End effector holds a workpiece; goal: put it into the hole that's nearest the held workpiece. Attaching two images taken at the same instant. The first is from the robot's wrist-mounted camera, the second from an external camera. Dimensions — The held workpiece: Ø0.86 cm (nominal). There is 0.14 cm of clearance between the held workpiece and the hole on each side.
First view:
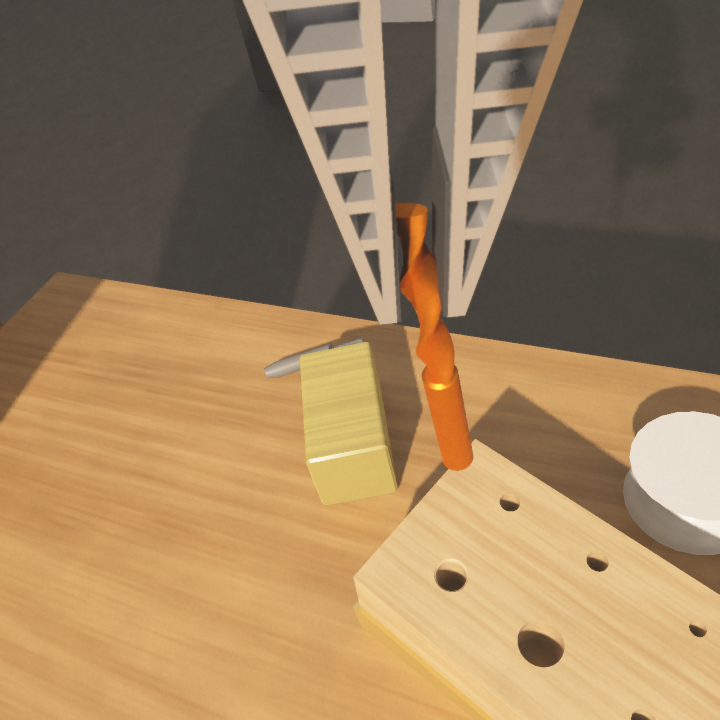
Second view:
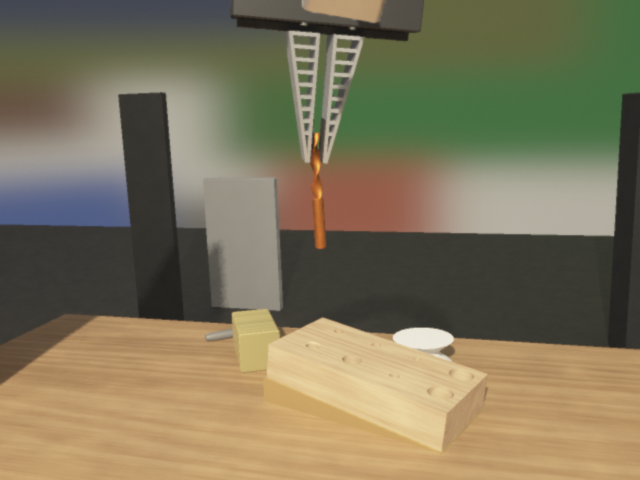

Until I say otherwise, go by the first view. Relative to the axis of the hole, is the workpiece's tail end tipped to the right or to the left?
Left
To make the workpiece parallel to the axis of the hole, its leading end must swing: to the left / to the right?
Left
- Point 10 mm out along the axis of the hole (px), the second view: (313, 334)
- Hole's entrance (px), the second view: (312, 345)
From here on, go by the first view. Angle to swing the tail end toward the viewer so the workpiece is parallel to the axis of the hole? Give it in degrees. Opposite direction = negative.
-2
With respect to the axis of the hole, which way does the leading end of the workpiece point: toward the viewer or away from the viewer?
Away
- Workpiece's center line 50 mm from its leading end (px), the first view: (433, 346)
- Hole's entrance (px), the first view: (451, 575)
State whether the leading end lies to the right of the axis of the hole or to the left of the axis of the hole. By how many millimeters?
0 mm
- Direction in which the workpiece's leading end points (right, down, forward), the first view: [0.21, 0.61, 0.77]
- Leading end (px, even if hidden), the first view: (458, 458)
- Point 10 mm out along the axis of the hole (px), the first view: (451, 564)
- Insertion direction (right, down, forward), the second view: [-0.07, 0.96, 0.27]
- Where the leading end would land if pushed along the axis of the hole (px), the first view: (451, 577)
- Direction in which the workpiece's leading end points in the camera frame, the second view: [0.06, 0.95, 0.30]
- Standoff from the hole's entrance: 84 mm
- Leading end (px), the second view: (320, 247)
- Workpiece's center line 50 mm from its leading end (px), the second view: (317, 185)
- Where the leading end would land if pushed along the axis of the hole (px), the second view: (313, 345)
